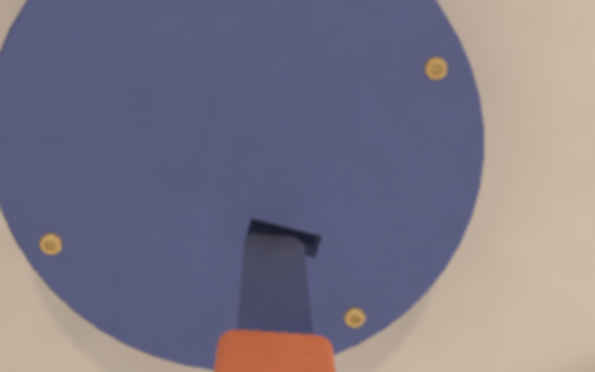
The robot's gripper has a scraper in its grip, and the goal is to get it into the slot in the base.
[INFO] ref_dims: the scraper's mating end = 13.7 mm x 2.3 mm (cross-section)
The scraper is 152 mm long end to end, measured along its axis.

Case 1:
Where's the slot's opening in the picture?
(283, 238)
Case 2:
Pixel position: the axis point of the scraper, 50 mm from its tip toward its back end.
(274, 305)
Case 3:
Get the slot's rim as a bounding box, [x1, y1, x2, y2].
[244, 218, 322, 258]
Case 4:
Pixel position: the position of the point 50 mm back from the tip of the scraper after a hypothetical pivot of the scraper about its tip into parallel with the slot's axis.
(267, 334)
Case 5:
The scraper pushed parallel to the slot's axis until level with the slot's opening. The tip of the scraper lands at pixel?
(273, 235)
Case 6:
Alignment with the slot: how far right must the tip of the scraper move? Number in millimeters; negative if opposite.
2.3
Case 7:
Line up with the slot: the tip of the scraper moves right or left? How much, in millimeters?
Right, 2.3 mm
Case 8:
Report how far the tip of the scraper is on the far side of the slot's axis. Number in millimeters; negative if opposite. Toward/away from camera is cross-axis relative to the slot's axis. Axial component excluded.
-0.5
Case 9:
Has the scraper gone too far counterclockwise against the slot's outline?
Yes
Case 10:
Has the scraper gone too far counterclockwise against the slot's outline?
Yes
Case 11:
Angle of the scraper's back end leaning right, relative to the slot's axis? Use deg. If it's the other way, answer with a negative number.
1
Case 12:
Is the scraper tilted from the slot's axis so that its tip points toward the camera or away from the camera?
Away
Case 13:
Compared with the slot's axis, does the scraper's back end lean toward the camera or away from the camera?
Toward
